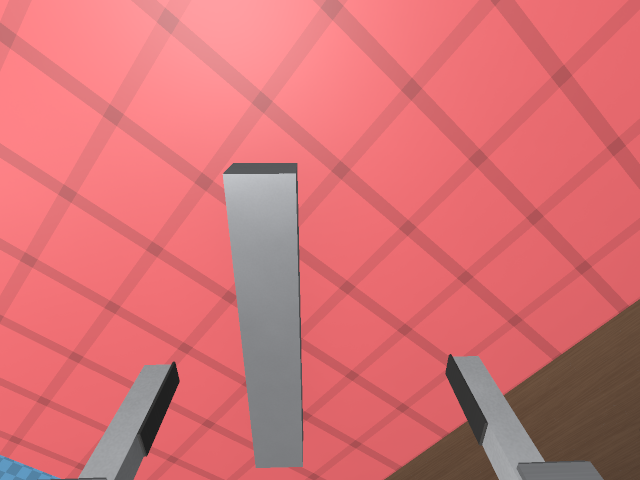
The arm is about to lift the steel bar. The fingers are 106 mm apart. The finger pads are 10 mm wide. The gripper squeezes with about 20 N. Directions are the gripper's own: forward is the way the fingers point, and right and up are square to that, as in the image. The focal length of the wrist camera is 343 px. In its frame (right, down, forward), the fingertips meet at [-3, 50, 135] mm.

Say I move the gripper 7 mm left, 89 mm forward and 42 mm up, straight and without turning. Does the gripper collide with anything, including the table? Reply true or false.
true
